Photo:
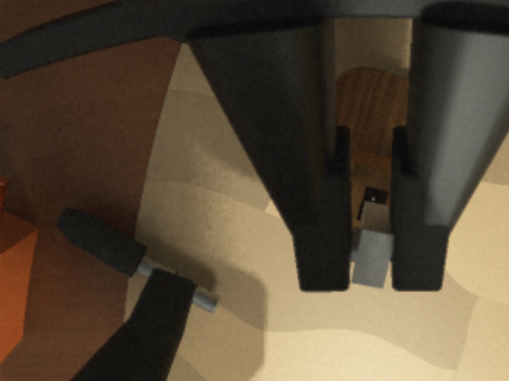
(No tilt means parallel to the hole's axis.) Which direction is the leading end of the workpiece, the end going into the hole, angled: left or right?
right
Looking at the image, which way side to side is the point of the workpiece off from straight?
Right
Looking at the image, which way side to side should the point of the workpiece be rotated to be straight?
Left
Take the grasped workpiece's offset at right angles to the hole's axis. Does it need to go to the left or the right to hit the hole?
right
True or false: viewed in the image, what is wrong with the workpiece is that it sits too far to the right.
False
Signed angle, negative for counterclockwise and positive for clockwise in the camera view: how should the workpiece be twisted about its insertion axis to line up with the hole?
5°
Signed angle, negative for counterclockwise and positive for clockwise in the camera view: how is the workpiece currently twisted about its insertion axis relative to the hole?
-5°
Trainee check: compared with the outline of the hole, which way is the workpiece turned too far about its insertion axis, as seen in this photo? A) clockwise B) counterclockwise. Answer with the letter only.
B
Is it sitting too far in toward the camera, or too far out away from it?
Too far out away from it
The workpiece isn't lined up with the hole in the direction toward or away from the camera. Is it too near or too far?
Too far
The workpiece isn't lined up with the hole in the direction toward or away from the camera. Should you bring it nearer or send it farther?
Nearer
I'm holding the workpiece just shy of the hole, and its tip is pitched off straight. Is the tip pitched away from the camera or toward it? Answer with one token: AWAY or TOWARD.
AWAY
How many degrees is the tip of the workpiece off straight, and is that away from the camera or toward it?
3°, away from the camera
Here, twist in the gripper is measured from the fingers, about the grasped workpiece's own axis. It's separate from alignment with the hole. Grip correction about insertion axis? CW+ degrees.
-12°
